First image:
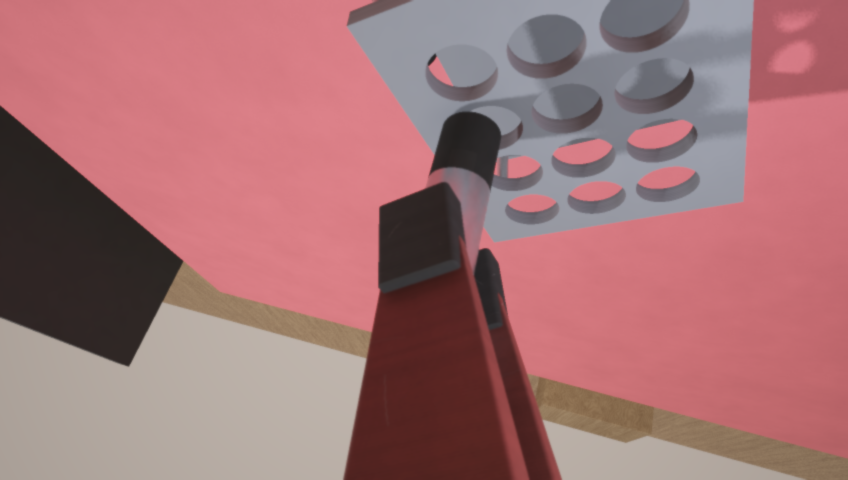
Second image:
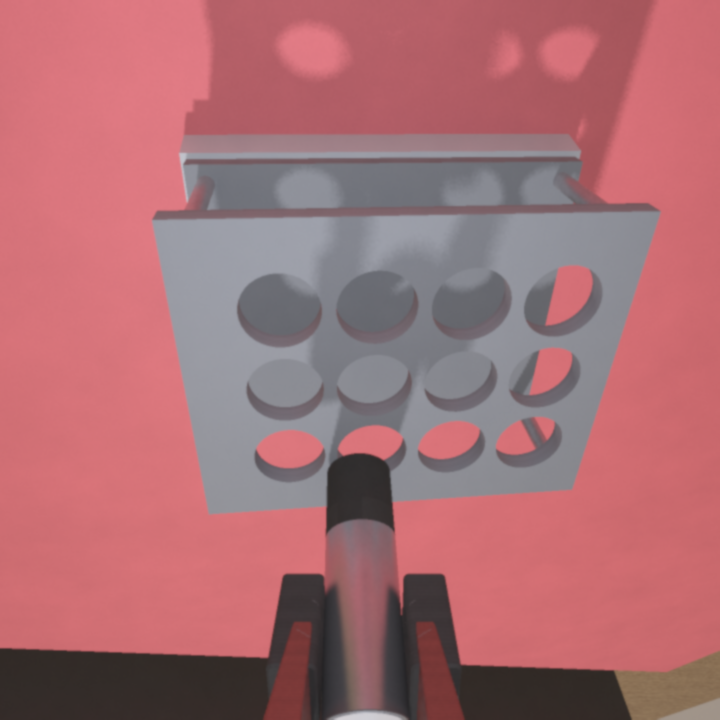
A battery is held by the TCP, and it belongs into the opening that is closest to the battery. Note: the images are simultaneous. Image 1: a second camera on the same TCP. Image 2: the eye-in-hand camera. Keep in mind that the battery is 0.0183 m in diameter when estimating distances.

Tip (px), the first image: (471, 132)
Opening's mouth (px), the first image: (490, 129)
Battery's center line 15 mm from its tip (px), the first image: (462, 170)
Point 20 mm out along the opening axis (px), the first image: (488, 181)
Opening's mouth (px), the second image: (372, 452)
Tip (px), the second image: (358, 472)
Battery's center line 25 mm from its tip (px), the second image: (360, 550)
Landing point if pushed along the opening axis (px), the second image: (357, 464)
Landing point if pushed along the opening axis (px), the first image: (472, 124)
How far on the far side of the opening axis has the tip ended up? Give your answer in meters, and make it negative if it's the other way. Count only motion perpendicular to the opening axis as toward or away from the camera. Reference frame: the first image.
-0.002
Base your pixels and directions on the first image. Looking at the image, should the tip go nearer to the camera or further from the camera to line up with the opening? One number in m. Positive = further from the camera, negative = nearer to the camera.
0.002
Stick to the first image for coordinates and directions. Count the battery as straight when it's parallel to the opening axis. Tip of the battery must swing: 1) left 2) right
1
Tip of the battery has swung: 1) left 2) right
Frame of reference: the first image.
2
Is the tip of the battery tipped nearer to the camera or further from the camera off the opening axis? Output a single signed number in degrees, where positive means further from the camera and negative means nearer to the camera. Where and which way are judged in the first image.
1.4
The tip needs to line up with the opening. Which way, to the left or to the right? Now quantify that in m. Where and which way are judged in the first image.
Right, 0.006 m
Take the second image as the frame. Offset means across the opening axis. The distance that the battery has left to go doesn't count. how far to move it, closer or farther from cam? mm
closer, 4 mm
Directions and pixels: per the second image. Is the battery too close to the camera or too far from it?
Too far
